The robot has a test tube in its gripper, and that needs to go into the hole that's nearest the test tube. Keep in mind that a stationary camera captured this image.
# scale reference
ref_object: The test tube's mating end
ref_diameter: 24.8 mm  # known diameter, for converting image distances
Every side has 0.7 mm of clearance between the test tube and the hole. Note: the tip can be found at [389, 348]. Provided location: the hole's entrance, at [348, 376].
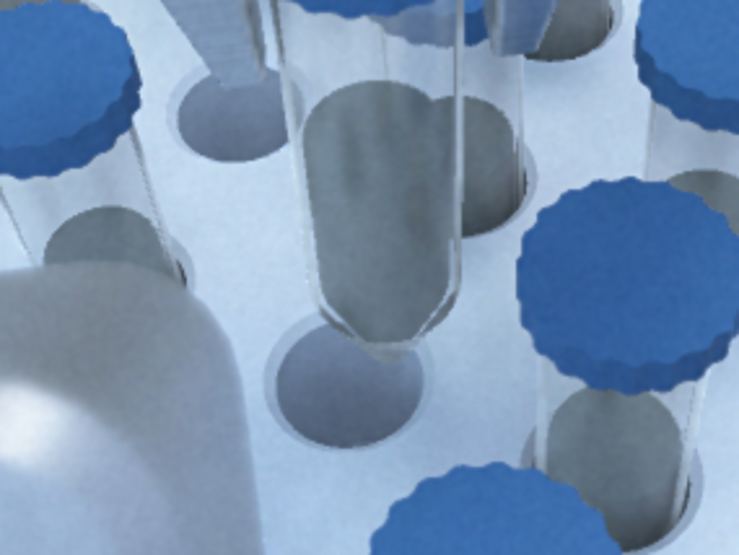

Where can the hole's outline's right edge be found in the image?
[422, 364]
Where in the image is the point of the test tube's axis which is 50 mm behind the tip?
[378, 173]
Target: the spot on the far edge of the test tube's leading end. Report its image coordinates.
[386, 333]
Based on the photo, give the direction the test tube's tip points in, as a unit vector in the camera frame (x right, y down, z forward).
[0.03, 0.60, 0.80]
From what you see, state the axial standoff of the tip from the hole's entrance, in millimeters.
3.5 mm
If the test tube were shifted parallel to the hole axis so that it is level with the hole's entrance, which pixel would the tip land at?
[390, 359]
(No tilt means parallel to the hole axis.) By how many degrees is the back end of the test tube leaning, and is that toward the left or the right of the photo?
2°, toward the right.
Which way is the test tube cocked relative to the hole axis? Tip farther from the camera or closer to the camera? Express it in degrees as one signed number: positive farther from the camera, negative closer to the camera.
2
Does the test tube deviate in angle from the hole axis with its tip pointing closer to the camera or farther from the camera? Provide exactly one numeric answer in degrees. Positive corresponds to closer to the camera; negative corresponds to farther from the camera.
-2
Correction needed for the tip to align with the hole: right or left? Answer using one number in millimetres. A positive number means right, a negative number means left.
-7.7
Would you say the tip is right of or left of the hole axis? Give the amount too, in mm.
right, 7.7 mm
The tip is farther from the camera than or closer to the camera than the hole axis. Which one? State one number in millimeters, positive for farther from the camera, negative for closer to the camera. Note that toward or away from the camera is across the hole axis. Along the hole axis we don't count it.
2.0
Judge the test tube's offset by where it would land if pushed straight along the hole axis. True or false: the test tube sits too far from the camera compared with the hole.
True
